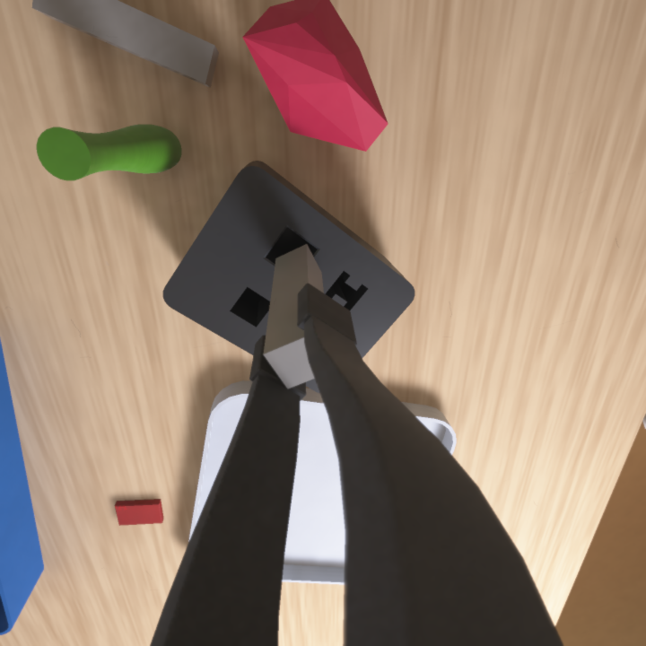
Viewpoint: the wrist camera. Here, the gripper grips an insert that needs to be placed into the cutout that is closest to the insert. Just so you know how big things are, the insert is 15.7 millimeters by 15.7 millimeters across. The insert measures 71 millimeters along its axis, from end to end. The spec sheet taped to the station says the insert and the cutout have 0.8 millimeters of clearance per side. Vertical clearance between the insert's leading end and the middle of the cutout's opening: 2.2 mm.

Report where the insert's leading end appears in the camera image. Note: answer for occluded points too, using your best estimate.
[299, 265]

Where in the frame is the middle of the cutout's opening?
[291, 253]

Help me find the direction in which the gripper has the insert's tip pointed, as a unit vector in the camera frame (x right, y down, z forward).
[-0.04, -0.54, 0.84]

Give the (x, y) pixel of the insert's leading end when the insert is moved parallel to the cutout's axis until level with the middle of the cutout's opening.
[298, 264]

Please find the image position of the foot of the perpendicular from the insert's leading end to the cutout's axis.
[291, 254]

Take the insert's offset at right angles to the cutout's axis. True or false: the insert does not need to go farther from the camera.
True

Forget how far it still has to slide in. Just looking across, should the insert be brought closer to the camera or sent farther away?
closer

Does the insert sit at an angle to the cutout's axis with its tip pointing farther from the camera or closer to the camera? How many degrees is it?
closer, 7 degrees

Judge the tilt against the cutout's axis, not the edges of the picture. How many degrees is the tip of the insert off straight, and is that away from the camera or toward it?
7°, toward the camera

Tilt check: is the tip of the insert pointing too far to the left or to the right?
right

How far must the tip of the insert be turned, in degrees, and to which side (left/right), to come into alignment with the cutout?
5 degrees, left

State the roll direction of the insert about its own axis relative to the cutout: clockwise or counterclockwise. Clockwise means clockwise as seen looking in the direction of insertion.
clockwise

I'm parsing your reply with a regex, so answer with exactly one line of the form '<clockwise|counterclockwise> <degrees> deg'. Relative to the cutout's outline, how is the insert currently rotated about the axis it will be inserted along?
clockwise 26 deg

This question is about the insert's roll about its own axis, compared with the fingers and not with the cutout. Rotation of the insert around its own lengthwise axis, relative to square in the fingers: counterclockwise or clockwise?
clockwise
